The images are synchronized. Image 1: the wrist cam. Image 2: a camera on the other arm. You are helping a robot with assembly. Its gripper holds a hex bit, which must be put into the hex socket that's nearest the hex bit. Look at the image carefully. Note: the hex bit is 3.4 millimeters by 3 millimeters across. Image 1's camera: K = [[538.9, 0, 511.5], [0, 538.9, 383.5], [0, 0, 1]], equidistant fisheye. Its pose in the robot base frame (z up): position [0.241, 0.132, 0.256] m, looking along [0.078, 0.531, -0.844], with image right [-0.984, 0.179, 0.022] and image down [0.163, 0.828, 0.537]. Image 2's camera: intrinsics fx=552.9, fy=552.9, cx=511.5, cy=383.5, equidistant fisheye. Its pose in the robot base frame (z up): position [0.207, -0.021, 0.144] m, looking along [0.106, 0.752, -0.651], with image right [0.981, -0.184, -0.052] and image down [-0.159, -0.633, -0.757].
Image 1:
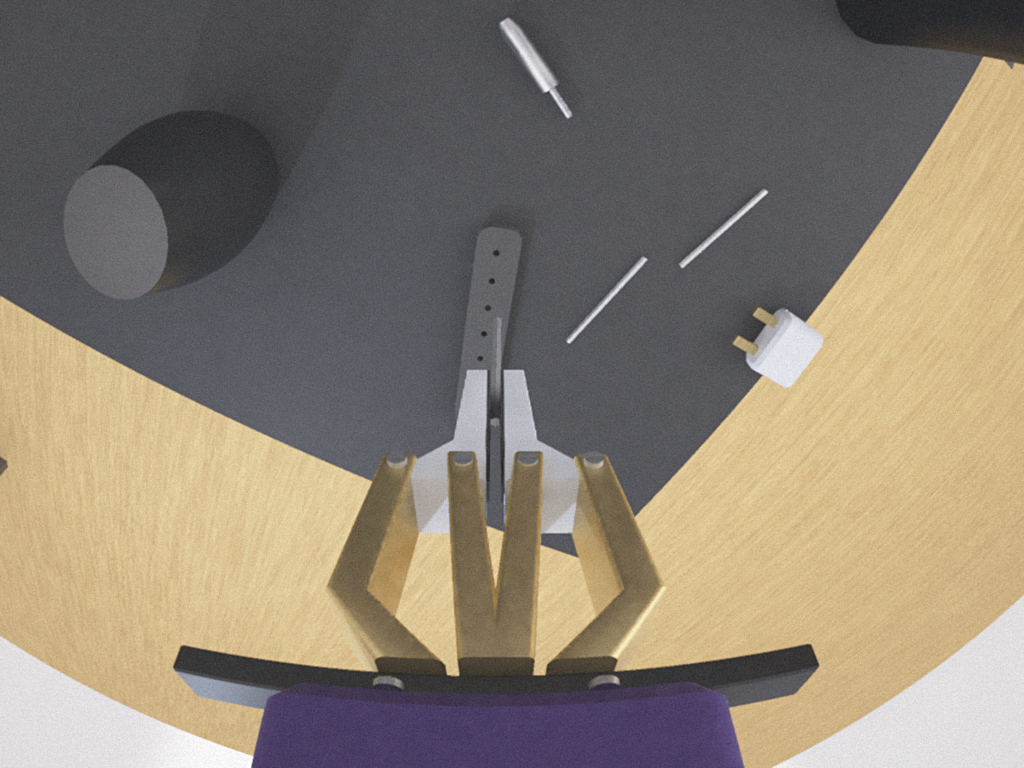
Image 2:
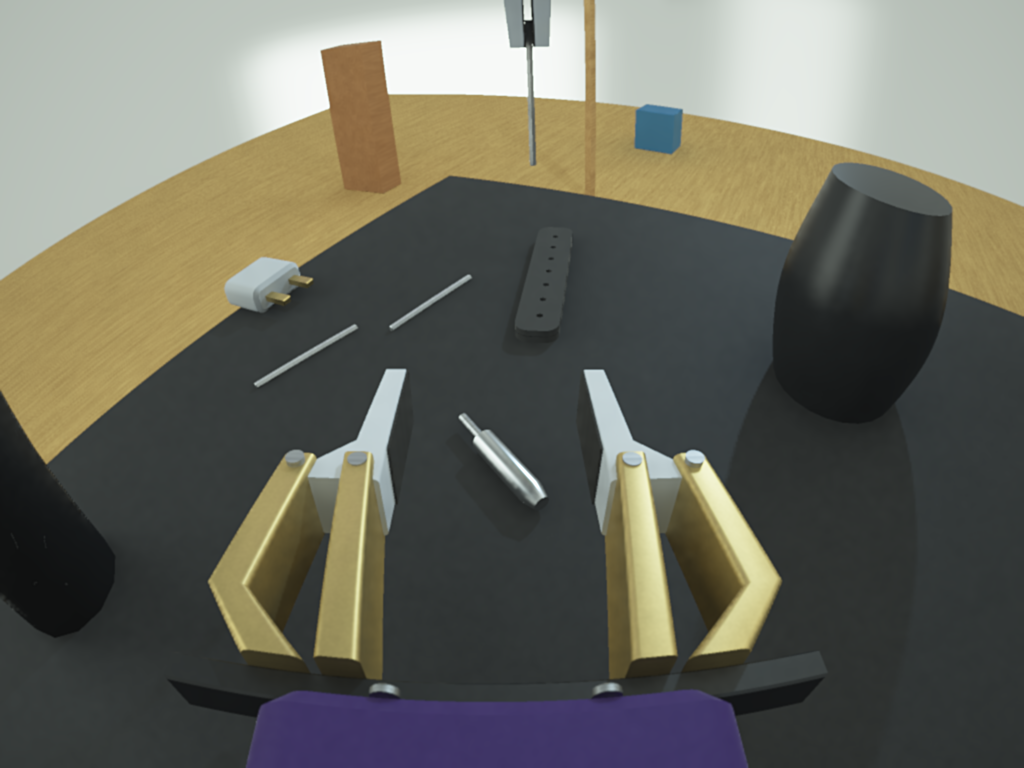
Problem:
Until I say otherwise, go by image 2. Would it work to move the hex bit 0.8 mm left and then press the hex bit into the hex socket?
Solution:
No. That move goes the wrong way. Roll the hex bit 8 deg clockwise, as seen from its back end. Shift the hex bit 0.8 mm right. Then push it straight in.
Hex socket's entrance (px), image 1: (496, 253)
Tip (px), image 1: (497, 320)
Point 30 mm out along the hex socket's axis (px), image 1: (496, 272)
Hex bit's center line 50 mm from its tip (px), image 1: (495, 387)
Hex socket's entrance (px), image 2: (539, 315)
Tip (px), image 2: (533, 165)
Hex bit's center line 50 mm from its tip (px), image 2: (529, 60)
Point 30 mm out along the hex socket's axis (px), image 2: (538, 266)
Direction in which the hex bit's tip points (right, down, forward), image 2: [0.04, 0.75, 0.66]
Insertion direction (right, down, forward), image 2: [0.05, 0.76, 0.65]
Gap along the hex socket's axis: 85.1 mm
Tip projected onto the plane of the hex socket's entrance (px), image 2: (538, 316)
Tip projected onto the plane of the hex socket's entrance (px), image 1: (497, 252)
